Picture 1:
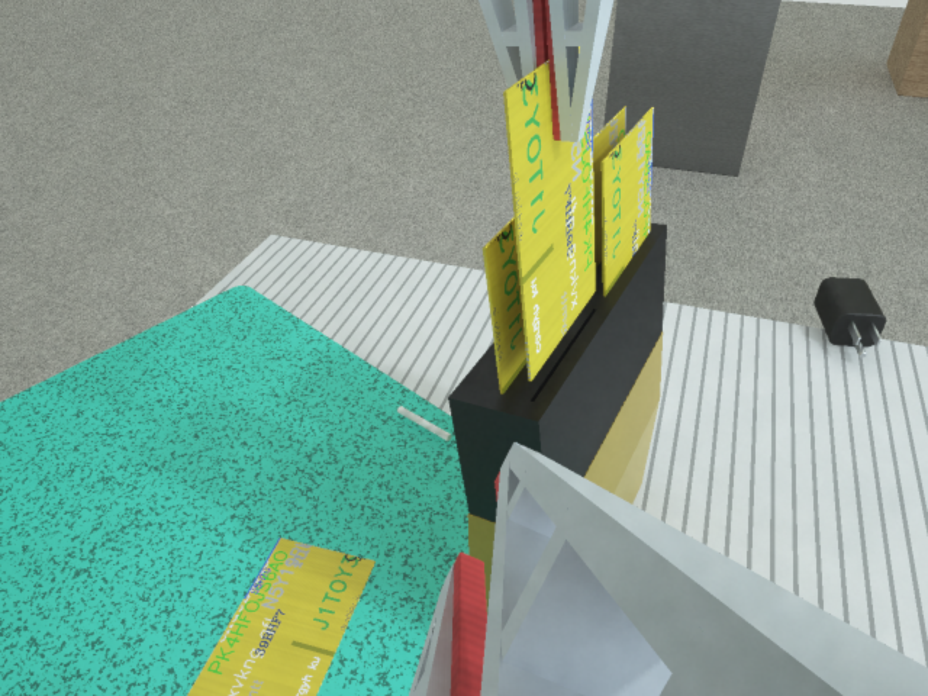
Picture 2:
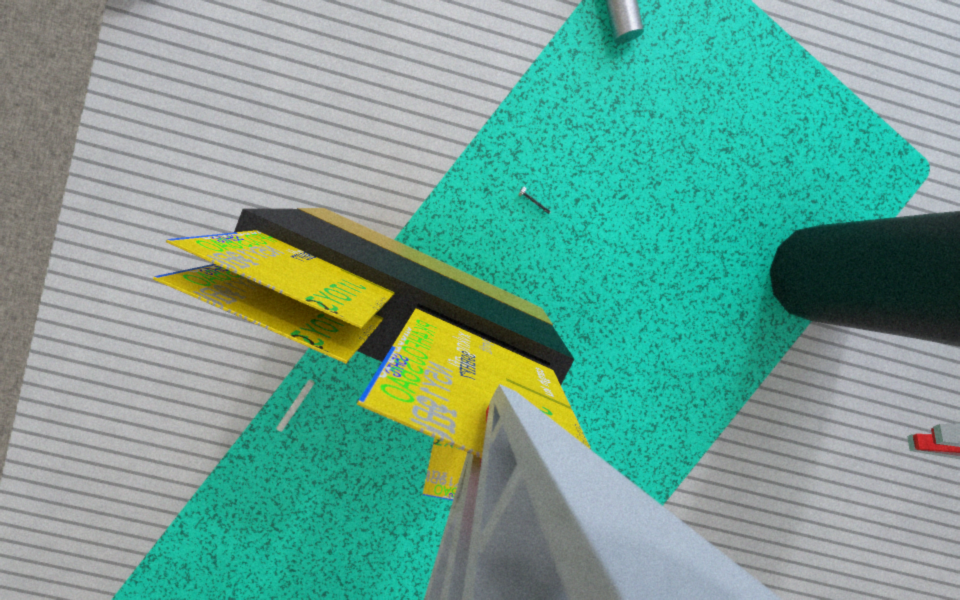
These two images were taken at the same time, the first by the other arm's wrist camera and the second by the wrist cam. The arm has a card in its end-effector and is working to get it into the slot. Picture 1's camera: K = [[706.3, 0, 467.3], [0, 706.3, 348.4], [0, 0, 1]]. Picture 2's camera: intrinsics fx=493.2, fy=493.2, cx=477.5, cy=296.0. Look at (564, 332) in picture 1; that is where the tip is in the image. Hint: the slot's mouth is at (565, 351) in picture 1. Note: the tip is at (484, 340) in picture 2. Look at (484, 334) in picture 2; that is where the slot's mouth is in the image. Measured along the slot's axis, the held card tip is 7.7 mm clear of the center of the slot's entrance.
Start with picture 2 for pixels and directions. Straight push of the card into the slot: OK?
Yes. It's lined up and straight, so slide it straight in.
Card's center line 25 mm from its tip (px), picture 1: (561, 266)
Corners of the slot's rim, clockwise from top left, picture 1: (592, 310), (595, 311), (535, 400), (531, 399)
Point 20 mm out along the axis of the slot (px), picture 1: (563, 301)
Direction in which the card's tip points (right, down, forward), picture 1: [0.12, 0.81, 0.58]
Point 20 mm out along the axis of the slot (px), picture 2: (485, 350)
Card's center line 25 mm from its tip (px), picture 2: (486, 361)
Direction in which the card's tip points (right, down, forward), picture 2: [0.00, -0.17, 0.99]
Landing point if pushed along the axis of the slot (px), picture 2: (484, 335)
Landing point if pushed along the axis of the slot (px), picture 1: (565, 351)

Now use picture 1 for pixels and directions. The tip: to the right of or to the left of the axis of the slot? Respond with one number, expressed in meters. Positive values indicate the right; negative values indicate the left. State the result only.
-0.0001

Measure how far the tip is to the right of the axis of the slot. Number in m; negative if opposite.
-0.0001
